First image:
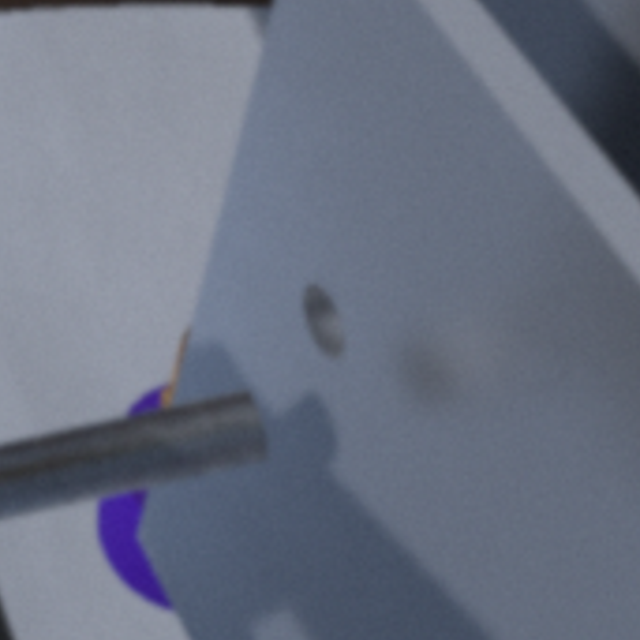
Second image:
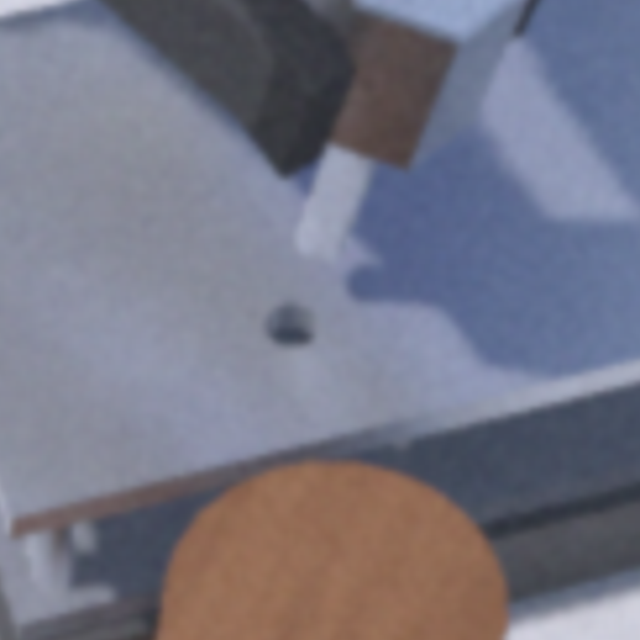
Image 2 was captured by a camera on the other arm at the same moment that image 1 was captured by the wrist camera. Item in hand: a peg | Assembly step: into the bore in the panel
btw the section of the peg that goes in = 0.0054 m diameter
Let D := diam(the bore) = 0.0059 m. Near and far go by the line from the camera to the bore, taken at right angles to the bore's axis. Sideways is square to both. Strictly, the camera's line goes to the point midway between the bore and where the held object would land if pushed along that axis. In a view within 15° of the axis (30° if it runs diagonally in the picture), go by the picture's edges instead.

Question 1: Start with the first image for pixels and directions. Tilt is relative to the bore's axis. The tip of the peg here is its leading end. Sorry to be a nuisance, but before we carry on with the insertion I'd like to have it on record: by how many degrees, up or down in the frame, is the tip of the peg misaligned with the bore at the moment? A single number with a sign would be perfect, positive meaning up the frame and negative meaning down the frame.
-4°
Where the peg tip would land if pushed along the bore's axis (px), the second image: (317, 287)

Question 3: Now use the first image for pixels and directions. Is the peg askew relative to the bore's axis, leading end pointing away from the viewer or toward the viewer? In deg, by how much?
Toward, 11 deg

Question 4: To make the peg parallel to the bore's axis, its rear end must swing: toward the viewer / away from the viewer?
Toward
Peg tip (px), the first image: (255, 424)
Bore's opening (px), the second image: (292, 325)
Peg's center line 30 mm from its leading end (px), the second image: (386, 66)
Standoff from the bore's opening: 7.5 mm
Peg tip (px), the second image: (320, 241)
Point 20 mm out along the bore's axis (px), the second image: (298, 201)
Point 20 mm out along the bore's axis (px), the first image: (92, 388)
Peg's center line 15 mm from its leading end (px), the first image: (67, 466)

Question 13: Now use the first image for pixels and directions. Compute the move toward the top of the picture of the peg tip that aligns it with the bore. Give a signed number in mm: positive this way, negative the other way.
5.7

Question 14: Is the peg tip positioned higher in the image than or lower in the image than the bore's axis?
Lower
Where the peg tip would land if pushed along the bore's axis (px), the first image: (340, 399)
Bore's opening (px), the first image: (323, 321)

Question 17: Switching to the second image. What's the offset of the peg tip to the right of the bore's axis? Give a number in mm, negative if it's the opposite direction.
2.5
